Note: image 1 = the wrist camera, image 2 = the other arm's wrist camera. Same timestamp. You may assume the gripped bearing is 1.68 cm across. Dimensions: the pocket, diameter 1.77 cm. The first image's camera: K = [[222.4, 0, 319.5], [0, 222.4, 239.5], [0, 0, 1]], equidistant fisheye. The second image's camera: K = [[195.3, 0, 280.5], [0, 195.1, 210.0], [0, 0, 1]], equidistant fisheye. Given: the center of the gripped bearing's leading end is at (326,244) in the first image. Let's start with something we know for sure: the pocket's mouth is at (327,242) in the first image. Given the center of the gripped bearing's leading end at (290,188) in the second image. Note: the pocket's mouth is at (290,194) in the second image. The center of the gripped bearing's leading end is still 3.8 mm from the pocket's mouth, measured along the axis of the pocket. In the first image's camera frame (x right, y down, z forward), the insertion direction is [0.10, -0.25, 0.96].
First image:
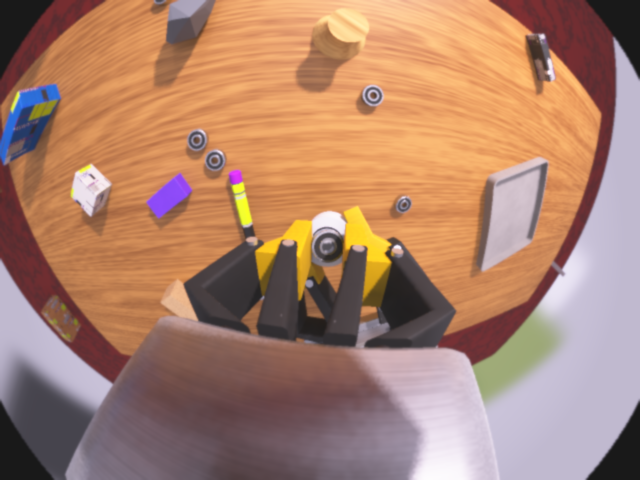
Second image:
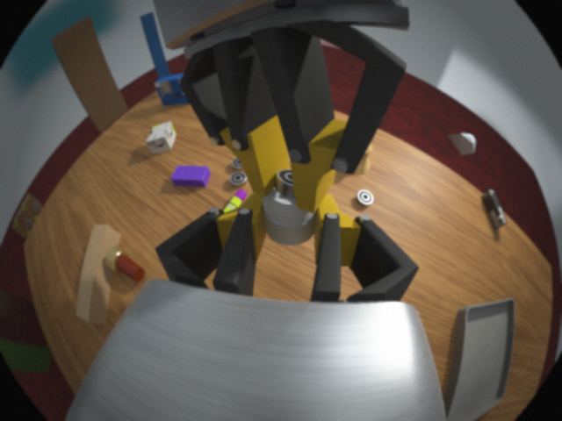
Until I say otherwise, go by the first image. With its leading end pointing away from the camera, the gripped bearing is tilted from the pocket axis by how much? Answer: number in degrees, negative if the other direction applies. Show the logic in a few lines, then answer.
Leading end at (326,244)
10 mm back along its center line: (329,248)
If it were straight, that would be at (325,250)
The difference has a component of 2.9 px toward the camera
At about 1.99 px/mm, that's 2.9 / 1.99 = 1.5 mm
Its back end leans asin(1.5 / 10) = 9° that way, so its leading end points away from the camera
=> +9
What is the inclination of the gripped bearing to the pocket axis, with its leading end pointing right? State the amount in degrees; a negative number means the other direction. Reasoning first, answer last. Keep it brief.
Leading end at (326,244)
10 mm back along its center line: (329,248)
If it were straight, that would be at (325,250)
The difference has a component of 3.8 px right
At about 2.08 px/mm, that's 3.8 / 2.08 = 1.8 mm
Its back end leans asin(1.8 / 10) = 10° that way, so its leading end points left
=> -10
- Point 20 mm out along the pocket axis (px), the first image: (323,254)
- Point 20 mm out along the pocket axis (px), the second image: (290,157)
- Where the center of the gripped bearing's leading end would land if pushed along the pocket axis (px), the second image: (290,194)
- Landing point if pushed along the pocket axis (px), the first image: (327,242)
